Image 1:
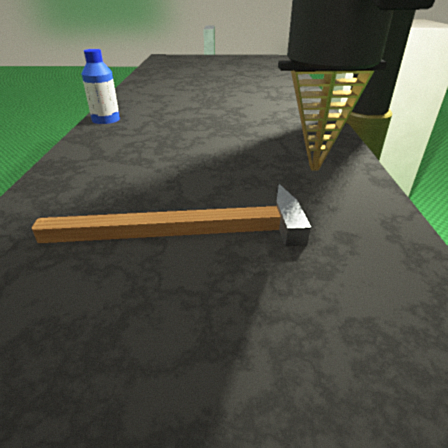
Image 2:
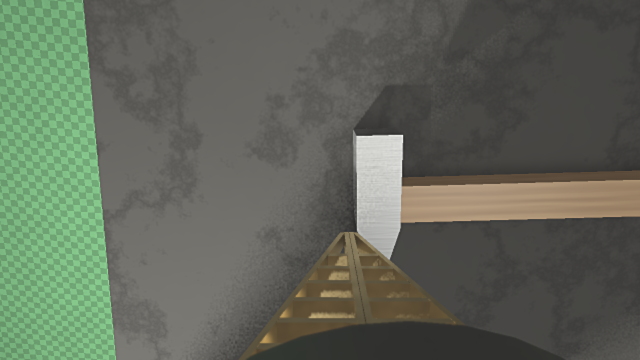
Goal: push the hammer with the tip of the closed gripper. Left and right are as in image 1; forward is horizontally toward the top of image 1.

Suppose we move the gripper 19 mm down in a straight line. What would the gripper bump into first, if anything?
Nothing
